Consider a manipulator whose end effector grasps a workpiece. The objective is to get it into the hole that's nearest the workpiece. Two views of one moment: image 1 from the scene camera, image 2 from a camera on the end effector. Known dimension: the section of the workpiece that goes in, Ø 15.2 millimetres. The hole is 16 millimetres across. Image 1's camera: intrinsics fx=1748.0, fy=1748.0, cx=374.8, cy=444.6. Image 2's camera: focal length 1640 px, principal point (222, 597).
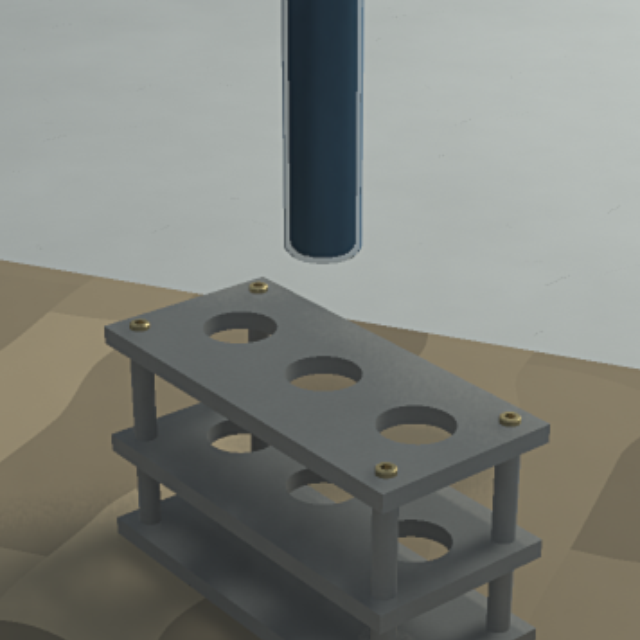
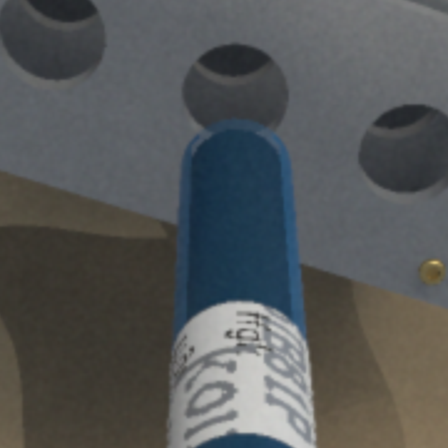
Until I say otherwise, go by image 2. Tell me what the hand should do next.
It's lined up and straight, so guide it straight in.
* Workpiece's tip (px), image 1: (322, 250)
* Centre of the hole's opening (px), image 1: (323, 373)
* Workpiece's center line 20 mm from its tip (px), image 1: (322, 152)
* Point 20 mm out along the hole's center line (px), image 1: (323, 282)
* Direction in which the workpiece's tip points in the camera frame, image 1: [-0.01, 0.88, 0.48]
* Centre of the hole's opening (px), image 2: (235, 97)
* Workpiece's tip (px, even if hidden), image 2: (235, 169)
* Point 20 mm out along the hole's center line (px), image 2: (236, 150)
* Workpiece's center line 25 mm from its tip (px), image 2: (237, 251)
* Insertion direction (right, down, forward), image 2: [0.00, -0.61, 0.79]
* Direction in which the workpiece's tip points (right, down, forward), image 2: [0.00, -0.61, 0.79]
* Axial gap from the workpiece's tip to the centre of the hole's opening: 27 mm
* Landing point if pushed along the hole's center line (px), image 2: (234, 97)
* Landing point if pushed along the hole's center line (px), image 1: (323, 373)
